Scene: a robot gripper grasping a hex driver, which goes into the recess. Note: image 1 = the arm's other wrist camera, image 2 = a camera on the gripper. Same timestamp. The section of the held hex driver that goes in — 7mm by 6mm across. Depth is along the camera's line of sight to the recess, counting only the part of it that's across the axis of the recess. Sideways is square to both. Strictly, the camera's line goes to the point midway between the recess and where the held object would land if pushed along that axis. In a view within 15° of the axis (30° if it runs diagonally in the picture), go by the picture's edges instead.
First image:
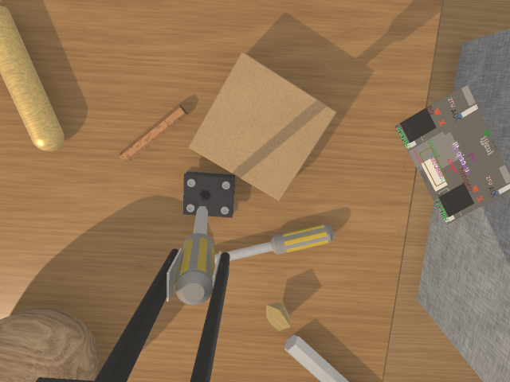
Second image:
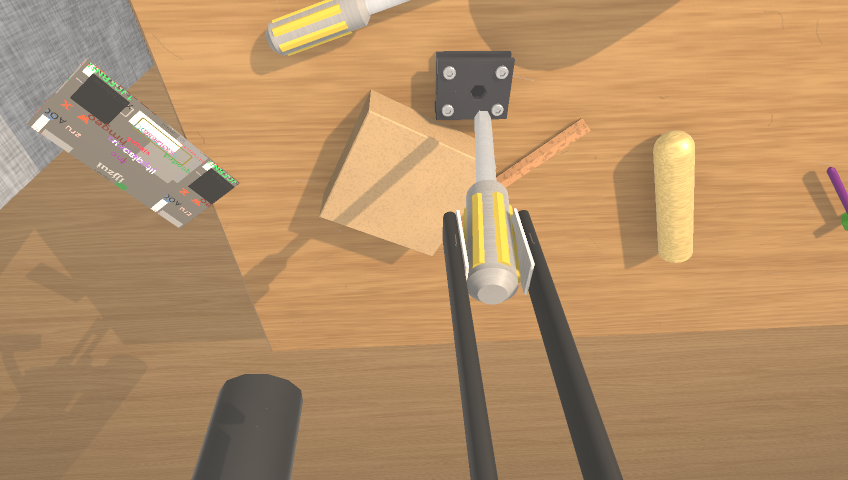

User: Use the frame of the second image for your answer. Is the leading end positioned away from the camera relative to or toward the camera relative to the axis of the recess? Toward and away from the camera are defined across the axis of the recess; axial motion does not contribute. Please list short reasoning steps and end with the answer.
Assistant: The second image: leading end at (482, 117), recess at (478, 92)
The first image: leading end at (202, 210), recess at (205, 195)
Let g be the gap along the axis, d the offset away from the second image's camera, and s the offset to the right in the second image
s ≈ -1.4 mm
In the second image it looks 9.9 mm out along the axis: 0.43 g + 0.9 d + 0.01 s = 9.9
In the first image it looks 9.3 mm out along the axis: 0.29 g - 0.64 d + 0.71 s = 9.3
Solving: g = 29.1 mm, d = -2.9 mm
So: toward
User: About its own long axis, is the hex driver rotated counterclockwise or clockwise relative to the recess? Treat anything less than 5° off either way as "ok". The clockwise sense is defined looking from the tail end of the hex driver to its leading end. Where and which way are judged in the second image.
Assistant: ok
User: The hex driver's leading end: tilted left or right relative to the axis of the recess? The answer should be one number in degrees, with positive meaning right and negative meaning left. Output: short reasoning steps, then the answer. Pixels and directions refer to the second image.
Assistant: Leading end at (482, 117)
50 mm back along its center line: (486, 184)
If it were straight, that would be at (503, 184)
The difference has a component of 16.3 px left
At about 2.98 px/mm, that's 16.3 / 2.98 = 5.5 mm
Its tail end leans asin(5.5 / 50) = 6° that way, so its leading end points right
So: 6
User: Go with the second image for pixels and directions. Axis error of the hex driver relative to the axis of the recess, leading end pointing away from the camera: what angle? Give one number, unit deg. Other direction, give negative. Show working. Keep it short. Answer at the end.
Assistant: Leading end at (482, 117)
50 mm back along its center line: (486, 184)
If it were straight, that would be at (503, 184)
The difference has a component of 5.3 px toward the camera
At about 2.37 px/mm, that's 5.3 / 2.37 = 2.2 mm
Its tail end leans asin(2.2 / 50) = 3° that way, so its leading end points away from the camera
So: 3
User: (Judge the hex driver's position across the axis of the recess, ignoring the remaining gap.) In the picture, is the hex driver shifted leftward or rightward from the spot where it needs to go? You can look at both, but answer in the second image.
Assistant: It's shifted leftward.
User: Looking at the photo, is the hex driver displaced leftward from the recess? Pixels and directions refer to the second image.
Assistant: Yes
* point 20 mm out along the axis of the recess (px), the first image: (201, 202)
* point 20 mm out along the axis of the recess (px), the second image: (484, 111)
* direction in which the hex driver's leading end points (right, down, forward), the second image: [0.07, -0.67, 0.74]
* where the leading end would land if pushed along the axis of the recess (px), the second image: (473, 88)
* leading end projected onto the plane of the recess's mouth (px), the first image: (208, 198)
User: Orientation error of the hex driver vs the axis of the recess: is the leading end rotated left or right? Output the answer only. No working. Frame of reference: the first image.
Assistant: left
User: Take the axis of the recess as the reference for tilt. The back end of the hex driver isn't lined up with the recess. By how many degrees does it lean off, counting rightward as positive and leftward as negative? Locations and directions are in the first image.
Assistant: +6°
